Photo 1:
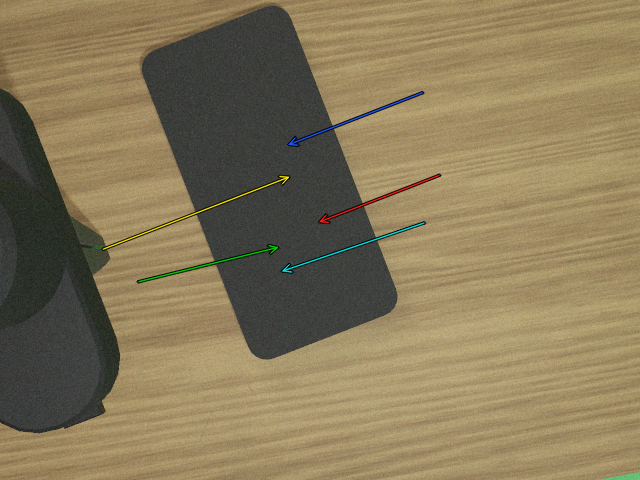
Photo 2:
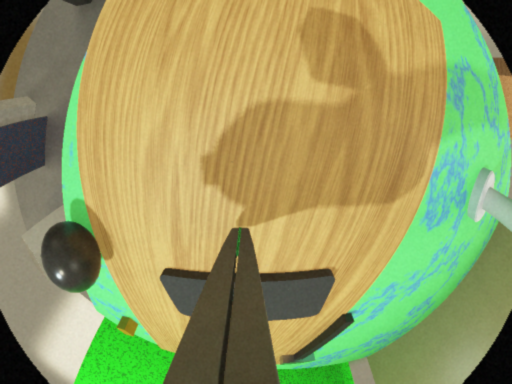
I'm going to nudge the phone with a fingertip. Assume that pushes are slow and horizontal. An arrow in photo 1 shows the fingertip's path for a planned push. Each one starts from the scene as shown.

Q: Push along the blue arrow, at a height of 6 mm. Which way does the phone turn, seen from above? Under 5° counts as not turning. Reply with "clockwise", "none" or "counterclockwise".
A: counterclockwise

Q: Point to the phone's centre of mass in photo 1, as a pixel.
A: (270, 183)

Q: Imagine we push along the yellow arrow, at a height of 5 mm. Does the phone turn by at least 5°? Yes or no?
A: No
